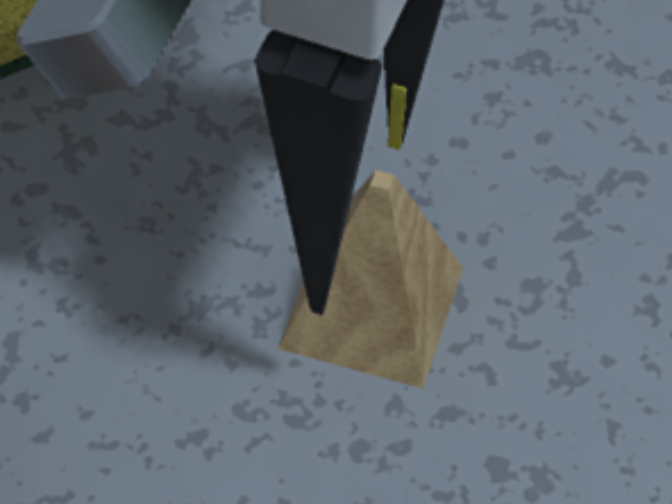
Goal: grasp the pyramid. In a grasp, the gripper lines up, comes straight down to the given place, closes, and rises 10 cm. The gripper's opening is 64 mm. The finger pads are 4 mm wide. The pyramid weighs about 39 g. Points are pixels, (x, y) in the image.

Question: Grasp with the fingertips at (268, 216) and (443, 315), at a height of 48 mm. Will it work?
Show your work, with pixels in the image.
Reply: Way in: clear.
Between the pads: nothing. They close 3 mm to the side of it.
Answer: No
